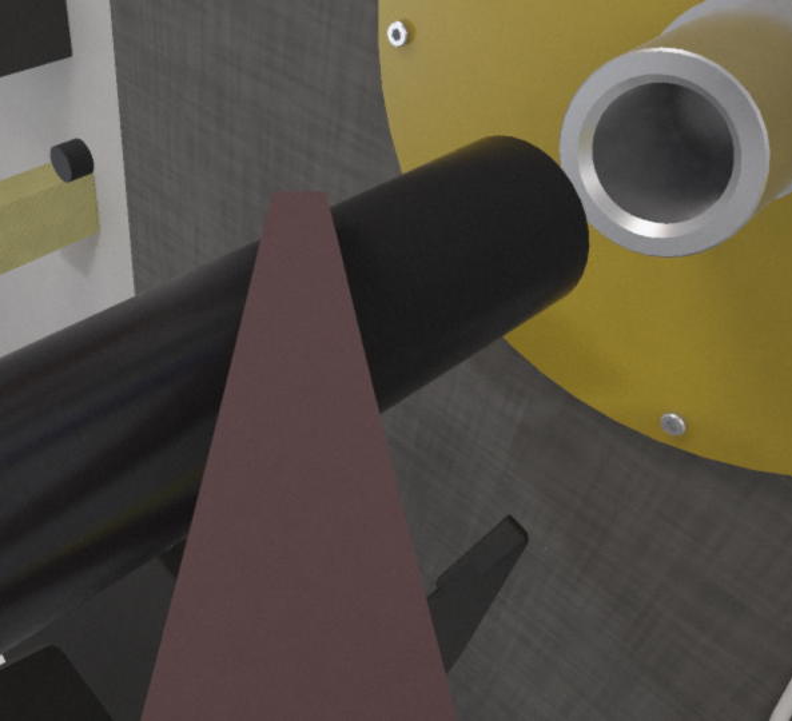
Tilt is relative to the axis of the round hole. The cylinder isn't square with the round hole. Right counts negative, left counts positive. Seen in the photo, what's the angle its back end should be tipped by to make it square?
-6°
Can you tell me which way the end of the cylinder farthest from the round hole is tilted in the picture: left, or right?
Left
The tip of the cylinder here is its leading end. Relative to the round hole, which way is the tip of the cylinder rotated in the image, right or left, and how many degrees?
Right, 6 degrees
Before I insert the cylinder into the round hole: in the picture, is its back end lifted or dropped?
Dropped
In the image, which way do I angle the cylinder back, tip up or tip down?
Tip down
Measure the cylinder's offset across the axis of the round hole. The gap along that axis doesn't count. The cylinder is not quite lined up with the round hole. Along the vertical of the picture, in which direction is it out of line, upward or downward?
Upward
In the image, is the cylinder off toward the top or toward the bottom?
Top
